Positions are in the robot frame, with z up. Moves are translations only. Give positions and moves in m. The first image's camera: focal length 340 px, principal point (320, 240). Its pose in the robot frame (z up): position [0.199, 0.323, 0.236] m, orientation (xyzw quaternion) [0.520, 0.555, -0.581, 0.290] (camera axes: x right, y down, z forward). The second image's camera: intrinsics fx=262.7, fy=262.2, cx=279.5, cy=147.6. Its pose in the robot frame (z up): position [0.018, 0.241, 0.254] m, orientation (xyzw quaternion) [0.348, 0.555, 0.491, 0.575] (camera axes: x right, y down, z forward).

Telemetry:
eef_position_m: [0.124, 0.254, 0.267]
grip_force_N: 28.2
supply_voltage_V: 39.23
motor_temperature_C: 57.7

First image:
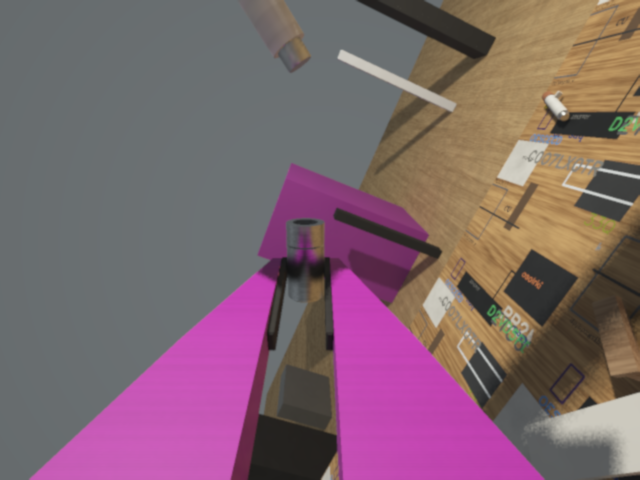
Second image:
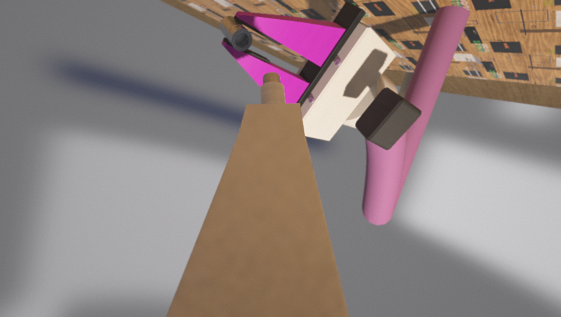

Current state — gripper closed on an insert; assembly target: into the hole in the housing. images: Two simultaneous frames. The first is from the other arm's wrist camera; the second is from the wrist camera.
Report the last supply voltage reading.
39.23 V
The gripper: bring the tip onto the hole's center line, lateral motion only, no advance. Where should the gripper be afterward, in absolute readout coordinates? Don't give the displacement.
[0.124, 0.255, 0.266]
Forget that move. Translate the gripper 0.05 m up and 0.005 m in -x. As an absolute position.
[0.119, 0.254, 0.317]
